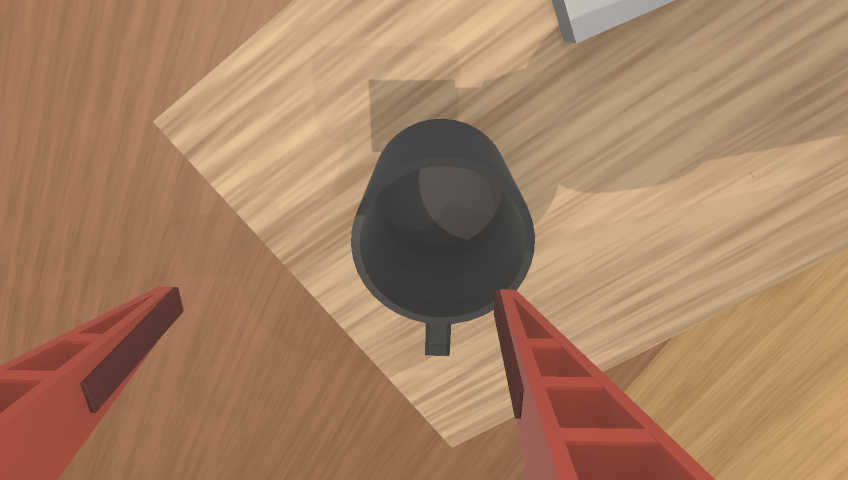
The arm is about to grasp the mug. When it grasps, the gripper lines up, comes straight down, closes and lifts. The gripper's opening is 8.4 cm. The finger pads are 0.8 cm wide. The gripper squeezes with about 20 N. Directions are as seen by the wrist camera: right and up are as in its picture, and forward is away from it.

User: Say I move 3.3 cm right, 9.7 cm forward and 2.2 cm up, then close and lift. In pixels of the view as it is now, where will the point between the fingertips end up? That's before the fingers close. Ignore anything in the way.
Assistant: (444, 228)

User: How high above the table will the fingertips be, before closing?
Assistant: 4.8 cm

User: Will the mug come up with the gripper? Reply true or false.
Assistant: true
